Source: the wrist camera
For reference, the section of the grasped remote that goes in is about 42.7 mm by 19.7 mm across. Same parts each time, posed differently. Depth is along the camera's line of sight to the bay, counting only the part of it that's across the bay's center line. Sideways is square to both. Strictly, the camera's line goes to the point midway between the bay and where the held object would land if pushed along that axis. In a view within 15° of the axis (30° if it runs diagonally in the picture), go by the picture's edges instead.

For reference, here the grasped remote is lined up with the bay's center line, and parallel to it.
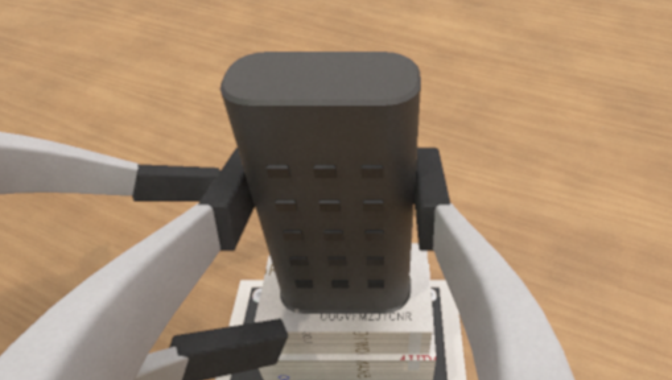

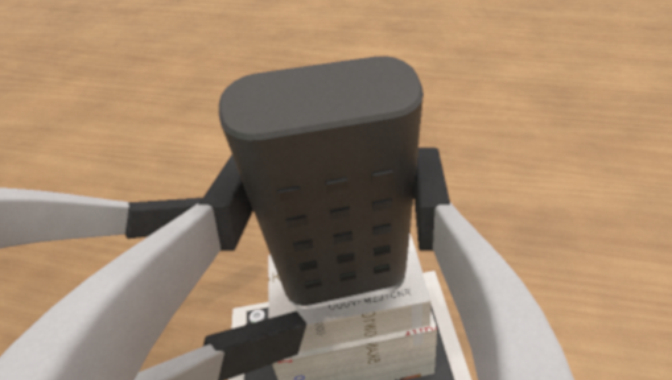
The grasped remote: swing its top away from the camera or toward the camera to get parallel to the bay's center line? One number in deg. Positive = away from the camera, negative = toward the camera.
11.7
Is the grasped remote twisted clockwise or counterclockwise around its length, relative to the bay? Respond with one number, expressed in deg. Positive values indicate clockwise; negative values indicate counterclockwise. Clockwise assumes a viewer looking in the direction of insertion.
-2.0
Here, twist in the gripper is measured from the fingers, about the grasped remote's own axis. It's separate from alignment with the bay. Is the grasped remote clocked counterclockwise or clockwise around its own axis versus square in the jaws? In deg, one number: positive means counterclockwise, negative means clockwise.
13.5
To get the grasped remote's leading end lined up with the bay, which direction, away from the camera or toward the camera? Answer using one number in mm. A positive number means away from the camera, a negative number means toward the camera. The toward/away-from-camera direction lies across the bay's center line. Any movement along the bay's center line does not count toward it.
5.4
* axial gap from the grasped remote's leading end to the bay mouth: 10.5 mm

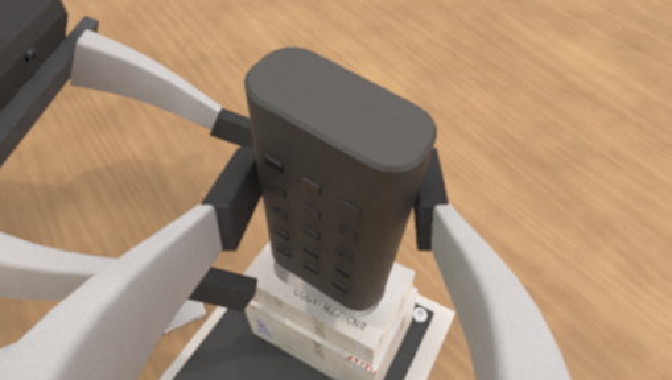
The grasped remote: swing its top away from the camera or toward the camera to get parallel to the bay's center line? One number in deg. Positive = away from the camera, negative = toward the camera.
6.6
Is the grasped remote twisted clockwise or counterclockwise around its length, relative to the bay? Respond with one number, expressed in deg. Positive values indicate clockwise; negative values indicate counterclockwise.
2.6
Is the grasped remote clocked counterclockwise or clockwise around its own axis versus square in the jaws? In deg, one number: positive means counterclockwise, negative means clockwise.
-30.1
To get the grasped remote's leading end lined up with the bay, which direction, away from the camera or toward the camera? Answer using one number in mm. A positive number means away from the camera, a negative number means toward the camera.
3.5
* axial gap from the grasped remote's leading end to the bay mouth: 13.7 mm

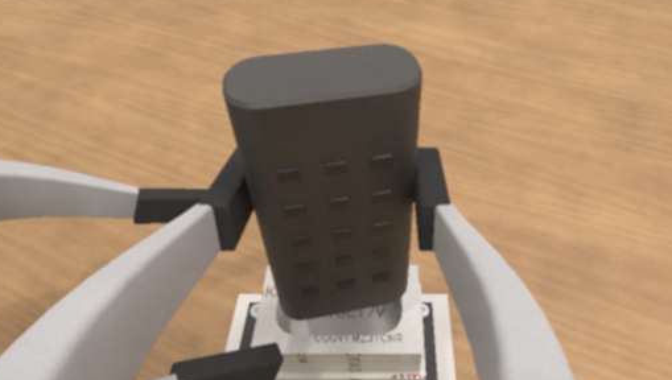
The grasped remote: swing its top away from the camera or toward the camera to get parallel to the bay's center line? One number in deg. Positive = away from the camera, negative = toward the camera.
-1.8
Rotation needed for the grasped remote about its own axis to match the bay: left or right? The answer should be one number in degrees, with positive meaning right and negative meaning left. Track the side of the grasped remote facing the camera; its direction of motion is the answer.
-12.7
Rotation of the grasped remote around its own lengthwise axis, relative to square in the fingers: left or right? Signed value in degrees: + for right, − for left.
12.7
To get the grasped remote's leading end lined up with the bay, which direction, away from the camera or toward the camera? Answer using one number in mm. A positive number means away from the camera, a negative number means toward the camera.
-0.5
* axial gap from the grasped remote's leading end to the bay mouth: 11.5 mm

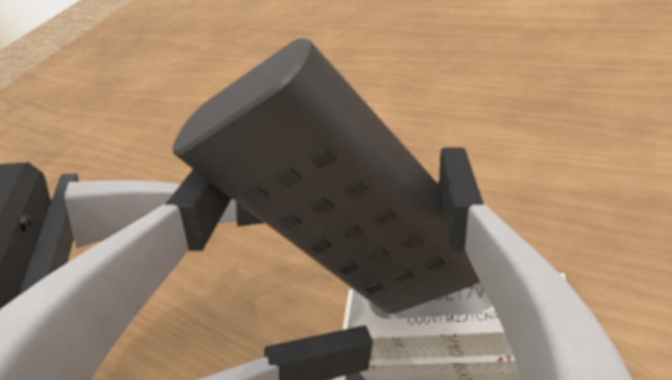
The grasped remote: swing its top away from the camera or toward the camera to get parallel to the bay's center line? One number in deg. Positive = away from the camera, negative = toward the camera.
-6.6
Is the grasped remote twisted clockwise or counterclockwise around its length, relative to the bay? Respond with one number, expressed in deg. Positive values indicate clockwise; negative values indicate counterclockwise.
-5.1
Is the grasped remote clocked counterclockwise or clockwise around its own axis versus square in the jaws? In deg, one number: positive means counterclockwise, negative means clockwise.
-0.8
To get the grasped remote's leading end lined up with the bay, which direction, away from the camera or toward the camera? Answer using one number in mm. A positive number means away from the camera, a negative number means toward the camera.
1.0
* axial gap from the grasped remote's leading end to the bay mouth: 7.9 mm

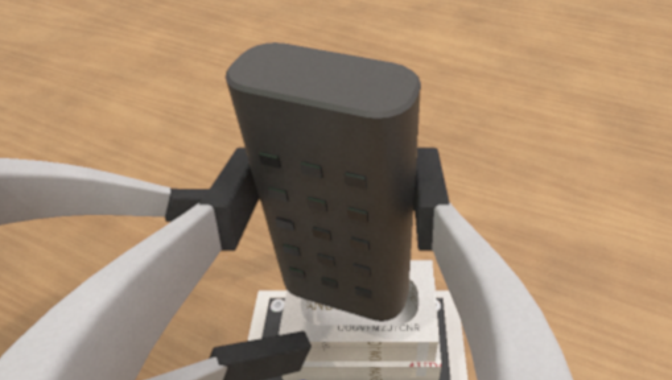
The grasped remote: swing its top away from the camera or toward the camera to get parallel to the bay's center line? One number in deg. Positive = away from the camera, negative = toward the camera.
0.0
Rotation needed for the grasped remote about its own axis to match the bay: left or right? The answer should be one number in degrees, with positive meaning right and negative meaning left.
18.0
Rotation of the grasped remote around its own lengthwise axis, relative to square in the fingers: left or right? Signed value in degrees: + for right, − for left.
-18.0
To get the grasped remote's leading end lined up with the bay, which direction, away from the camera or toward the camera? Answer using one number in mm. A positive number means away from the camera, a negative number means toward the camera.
5.2
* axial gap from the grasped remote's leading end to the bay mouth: 19.8 mm

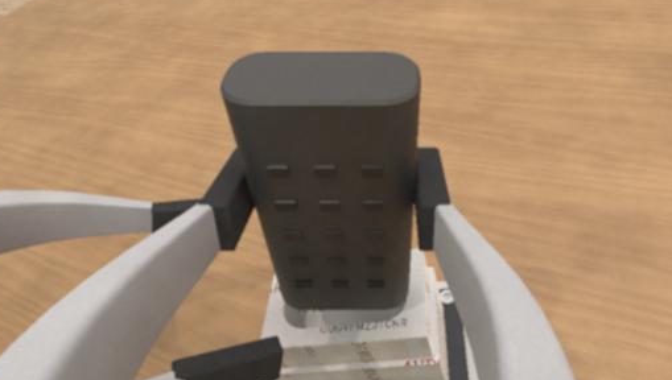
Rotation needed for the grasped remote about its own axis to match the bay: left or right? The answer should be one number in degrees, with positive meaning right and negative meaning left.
-0.7
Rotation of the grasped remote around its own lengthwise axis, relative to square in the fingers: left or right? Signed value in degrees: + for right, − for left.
0.0
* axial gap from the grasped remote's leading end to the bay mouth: 7.2 mm

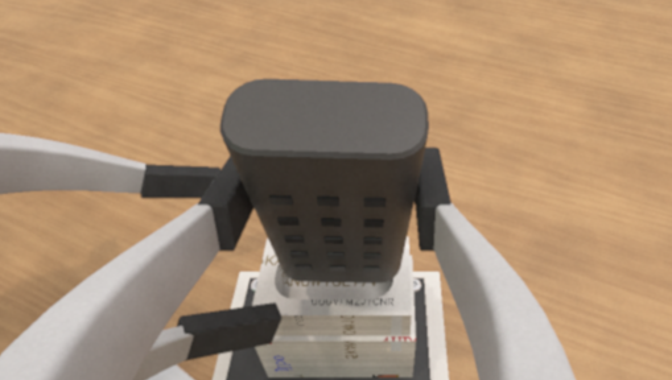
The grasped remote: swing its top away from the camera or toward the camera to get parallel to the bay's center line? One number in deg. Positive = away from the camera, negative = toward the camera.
14.4
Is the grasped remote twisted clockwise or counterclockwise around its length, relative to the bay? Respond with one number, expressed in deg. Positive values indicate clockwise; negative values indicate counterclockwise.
0.0
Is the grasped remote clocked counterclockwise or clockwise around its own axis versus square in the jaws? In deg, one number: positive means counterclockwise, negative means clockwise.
-0.3
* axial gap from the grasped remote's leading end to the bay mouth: 11.4 mm
